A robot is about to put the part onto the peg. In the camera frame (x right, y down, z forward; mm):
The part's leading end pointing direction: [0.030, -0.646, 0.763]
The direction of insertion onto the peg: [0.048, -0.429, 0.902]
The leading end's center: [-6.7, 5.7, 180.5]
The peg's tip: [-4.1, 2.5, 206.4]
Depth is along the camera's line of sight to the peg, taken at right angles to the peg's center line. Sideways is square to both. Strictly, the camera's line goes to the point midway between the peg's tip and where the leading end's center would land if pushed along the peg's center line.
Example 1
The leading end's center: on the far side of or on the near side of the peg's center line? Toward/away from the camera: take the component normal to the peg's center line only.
Near side

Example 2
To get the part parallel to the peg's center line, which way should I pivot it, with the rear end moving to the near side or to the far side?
Near side

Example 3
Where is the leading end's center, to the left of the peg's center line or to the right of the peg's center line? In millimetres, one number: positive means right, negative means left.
-3
